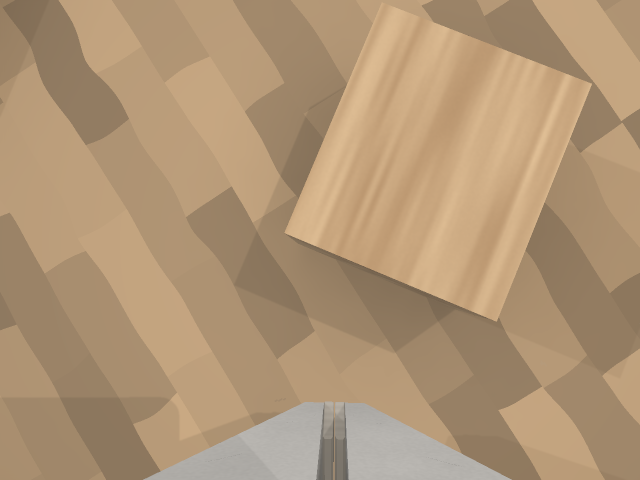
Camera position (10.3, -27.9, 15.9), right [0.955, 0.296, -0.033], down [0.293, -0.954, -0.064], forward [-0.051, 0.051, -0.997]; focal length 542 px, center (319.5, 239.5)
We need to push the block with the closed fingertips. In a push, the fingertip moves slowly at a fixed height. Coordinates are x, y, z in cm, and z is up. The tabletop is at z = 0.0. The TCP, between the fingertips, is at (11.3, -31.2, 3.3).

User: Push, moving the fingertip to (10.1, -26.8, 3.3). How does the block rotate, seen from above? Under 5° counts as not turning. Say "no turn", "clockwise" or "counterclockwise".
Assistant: clockwise

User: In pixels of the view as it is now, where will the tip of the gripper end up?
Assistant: (342, 227)

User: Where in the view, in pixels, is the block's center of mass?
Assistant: (423, 175)

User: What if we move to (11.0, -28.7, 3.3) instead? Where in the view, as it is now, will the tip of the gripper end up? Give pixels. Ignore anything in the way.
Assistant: (353, 317)

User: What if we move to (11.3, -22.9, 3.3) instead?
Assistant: (438, 81)

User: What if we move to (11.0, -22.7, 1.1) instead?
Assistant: (417, 102)

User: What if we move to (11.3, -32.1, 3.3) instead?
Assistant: (323, 461)
